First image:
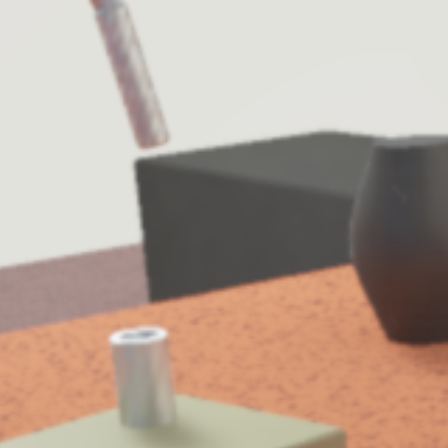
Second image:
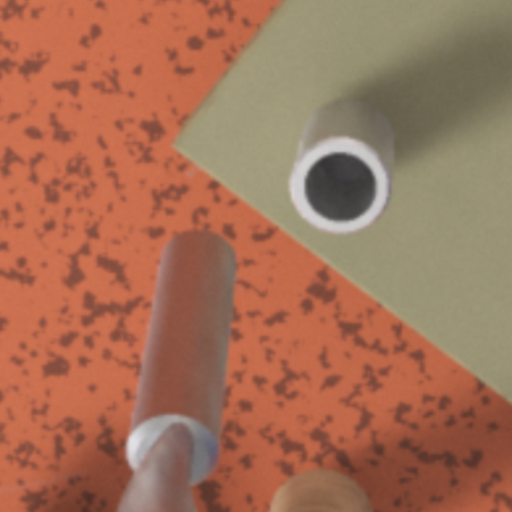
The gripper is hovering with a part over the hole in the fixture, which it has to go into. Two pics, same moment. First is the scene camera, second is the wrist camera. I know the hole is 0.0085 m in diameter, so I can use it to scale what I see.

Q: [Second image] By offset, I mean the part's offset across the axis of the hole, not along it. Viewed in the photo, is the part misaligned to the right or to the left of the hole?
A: Left
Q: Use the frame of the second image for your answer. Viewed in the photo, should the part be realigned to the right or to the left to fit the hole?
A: Right
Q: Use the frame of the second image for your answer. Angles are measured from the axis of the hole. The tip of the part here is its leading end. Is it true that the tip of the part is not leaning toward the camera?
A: No
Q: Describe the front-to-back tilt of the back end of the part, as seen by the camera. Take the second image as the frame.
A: Leaning away from the camera
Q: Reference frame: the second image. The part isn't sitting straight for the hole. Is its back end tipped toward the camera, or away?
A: Away
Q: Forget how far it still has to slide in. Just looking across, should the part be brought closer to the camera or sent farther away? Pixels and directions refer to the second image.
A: farther away
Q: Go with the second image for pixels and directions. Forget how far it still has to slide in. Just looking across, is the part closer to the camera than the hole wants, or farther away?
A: closer
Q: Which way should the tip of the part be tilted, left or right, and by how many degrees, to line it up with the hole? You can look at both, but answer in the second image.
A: Right, 6 degrees
